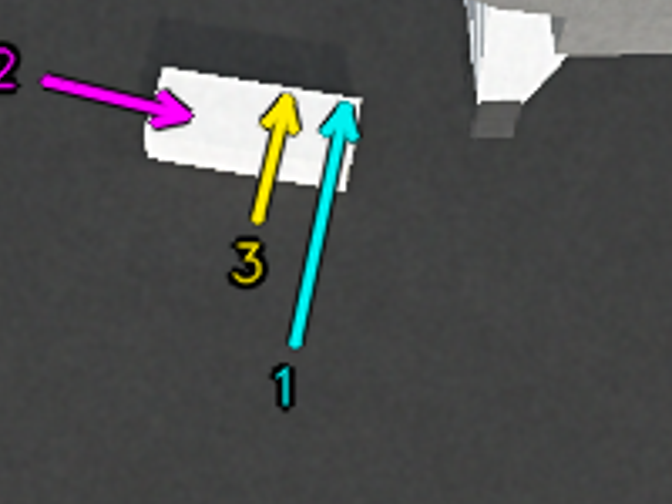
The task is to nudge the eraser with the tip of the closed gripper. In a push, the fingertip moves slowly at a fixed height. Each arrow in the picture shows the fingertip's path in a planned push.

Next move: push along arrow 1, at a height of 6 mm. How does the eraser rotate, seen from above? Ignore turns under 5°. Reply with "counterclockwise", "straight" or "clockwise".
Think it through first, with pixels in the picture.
The push goes from (295, 343) to (345, 107).
In the picture, it goes mostly up.
The center of mass is at (253, 128).
The push's line passes right of the center of mass.
Pushing up, right of the center of mass, turns it counterclockwise.
Answer: counterclockwise
